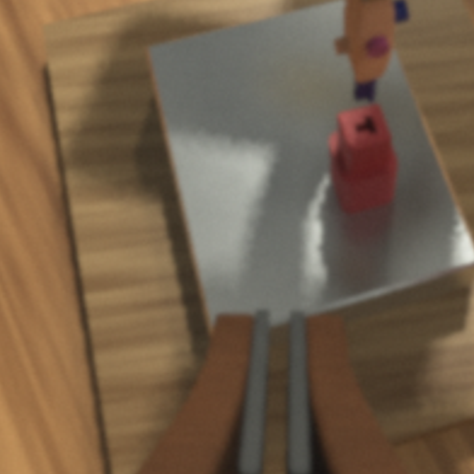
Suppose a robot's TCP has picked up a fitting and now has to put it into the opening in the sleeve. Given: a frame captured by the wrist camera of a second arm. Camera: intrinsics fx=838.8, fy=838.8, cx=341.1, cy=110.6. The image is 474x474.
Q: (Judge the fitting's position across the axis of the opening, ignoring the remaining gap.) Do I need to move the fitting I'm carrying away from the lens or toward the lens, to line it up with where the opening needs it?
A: I need to move it toward the lens.
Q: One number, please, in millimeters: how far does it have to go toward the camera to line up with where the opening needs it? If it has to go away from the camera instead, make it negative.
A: +1.8 mm
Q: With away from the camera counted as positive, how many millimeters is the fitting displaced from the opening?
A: 1.8 mm
